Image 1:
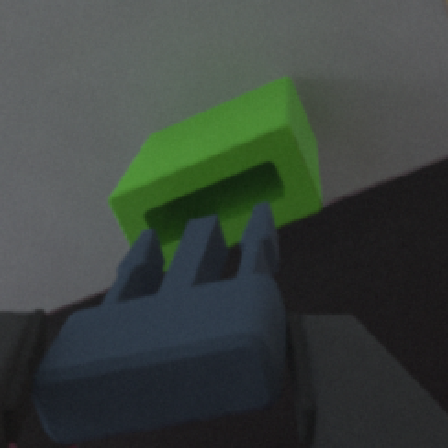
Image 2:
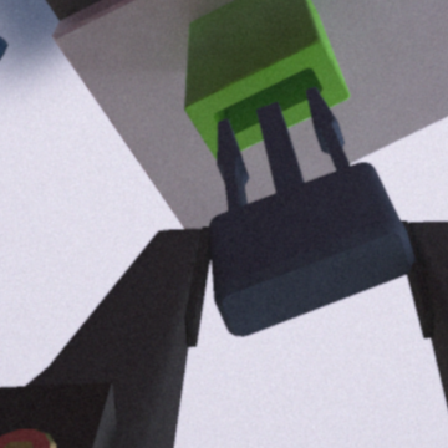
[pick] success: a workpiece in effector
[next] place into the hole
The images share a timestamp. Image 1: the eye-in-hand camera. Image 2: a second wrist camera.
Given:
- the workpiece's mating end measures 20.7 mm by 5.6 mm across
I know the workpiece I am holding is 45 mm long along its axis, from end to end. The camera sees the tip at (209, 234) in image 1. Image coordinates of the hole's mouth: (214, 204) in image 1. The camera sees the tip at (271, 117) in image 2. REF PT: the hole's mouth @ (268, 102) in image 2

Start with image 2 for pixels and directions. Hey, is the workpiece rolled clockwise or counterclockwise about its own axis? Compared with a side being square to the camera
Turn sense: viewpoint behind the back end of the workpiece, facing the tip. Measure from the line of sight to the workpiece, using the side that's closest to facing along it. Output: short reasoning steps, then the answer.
Across its tip, its midline runs from (222, 135) to (320, 99)
Square to the camera, that would run from (220, 131) to (321, 102)
So it's rolled about 4° counterclockwise
Answer: Counterclockwise
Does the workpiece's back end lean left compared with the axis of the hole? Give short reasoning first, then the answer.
Tip at (271, 117)
30 mm back along its center line: (298, 214)
If it were straight, that would be at (289, 221)
The difference has a component of 10.4 px right
At about 7.14 px/mm, that's 10.4 / 7.14 = 1.5 mm
Its back end leans asin(1.5 / 30) = 3° that way, so its tip points left
Answer: No
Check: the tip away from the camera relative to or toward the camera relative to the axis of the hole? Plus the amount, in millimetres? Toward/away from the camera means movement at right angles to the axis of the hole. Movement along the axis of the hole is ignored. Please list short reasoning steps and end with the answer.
Image 2: tip at (271, 117), hole at (268, 102)
Image 1: tip at (209, 234), hole at (214, 204)
Let g be the gap along the axis, d the offset away from image 2's camera, and s the offset to the right in image 2
s ≈ 0.2 mm
In image 2 it looks 2.6 mm out along the axis: 0.48 g + 0.88 d = 2.6
In image 1 it looks 4.3 mm out along the axis: 0.29 g - 0.9 d + 0.33 s = 4.3
Solving: g = 8.8 mm, d = -1.9 mm
Answer: 1.9 mm toward
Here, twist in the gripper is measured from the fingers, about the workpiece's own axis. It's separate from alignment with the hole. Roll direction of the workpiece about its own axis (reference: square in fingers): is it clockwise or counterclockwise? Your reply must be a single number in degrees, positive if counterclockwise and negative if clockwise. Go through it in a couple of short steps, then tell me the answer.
Across its tip, its midline runs from (222, 135) to (320, 99)
Square in the fingers, that would run from (219, 121) to (322, 112)
So it's rolled about 17° counterclockwise
Answer: 17
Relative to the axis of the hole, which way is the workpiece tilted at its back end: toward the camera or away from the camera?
Toward
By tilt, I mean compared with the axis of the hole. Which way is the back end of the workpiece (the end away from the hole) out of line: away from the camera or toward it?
Toward it
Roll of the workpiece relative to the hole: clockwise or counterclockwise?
Clockwise
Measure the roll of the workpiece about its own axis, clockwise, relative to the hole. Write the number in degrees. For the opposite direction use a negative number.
8
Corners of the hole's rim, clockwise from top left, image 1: (141, 212), (272, 158), (288, 196), (158, 248)
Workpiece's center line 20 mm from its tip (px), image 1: (188, 292)
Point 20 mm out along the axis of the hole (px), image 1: (202, 248)
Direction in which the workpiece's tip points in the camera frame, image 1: [0.14, -0.42, 0.89]
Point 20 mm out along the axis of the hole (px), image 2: (277, 159)
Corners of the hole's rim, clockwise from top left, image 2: (211, 114), (311, 65), (324, 91), (226, 138)
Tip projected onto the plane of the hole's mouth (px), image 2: (267, 94)
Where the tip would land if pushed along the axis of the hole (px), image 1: (214, 216)
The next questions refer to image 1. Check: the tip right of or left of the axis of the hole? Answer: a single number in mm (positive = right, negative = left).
0.5
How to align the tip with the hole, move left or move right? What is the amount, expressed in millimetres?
0.5 mm left
